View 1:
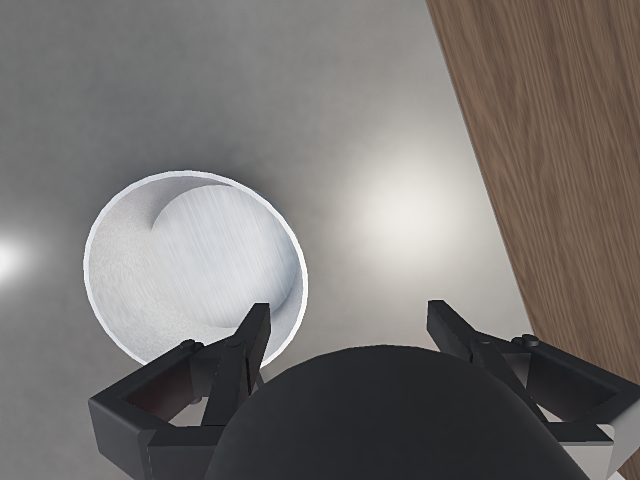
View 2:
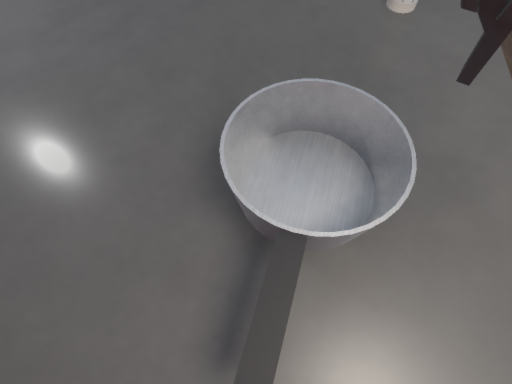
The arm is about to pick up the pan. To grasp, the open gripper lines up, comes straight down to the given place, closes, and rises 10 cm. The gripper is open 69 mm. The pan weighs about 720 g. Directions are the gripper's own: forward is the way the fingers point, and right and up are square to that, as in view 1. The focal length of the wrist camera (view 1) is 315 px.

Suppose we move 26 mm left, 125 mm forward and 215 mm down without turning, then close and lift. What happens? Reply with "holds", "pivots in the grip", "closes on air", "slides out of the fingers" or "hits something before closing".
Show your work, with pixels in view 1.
Open fingertips: (276, 458) and (346, 458)
Their height above the table: 28 mm
Way in: clear.
Between the pads: nothing. They close 9 mm to the side of it.
Answer: closes on air

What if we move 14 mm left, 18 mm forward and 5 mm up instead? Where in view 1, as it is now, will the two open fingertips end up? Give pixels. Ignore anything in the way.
(247, 291) and (387, 289)

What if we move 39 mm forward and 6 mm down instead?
(282, 295) and (404, 293)
